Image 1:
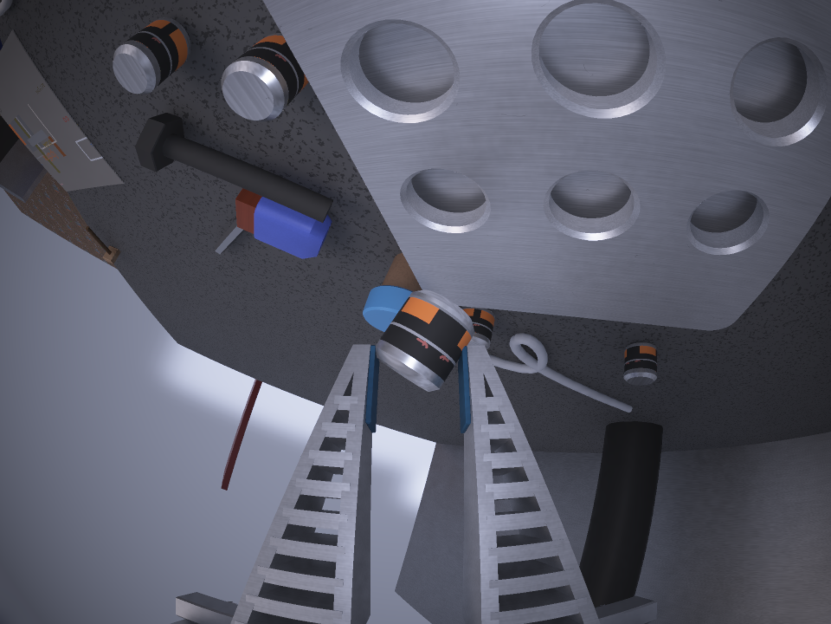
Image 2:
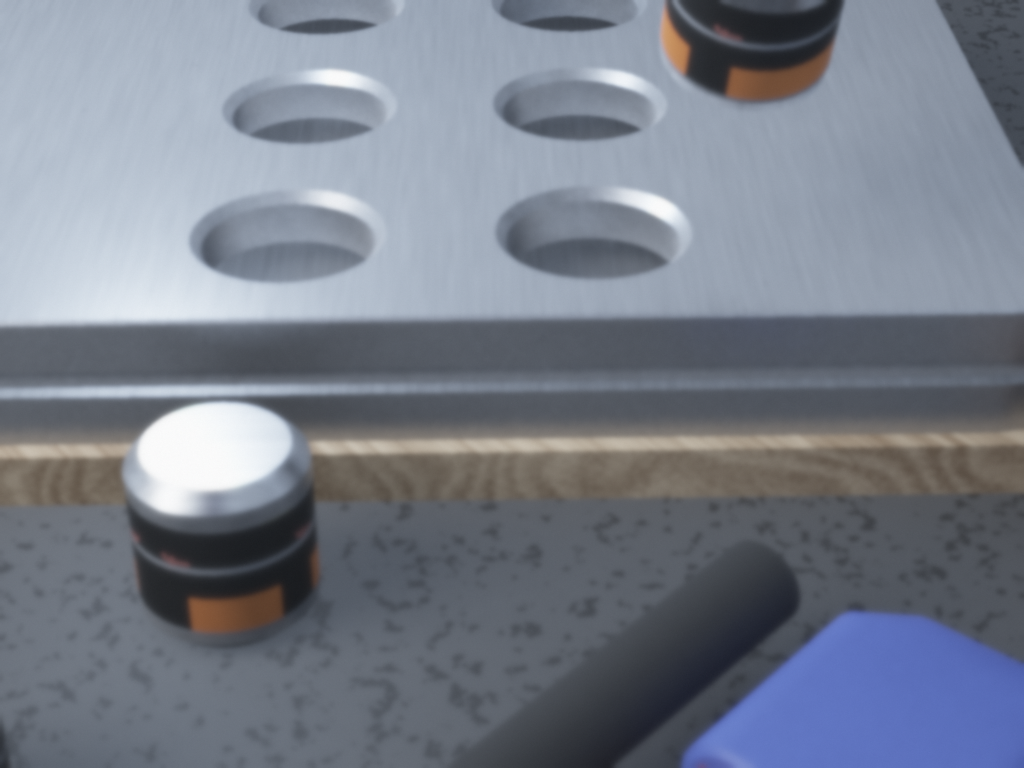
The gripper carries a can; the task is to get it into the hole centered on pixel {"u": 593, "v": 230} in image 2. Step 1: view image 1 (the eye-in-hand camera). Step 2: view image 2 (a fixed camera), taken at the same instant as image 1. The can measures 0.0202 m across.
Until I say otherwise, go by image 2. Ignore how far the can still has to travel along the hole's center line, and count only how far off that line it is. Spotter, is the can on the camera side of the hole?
No
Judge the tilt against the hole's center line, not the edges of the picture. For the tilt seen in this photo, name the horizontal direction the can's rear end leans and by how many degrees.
Right, 5°
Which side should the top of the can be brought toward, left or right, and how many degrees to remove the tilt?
Left, 5°
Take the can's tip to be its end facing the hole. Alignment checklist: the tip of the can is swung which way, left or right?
left
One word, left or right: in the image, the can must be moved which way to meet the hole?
left
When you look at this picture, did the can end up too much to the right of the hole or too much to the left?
right
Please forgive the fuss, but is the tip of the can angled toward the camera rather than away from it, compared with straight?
No
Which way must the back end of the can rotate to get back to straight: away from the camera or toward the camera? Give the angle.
Away from the camera, 20°
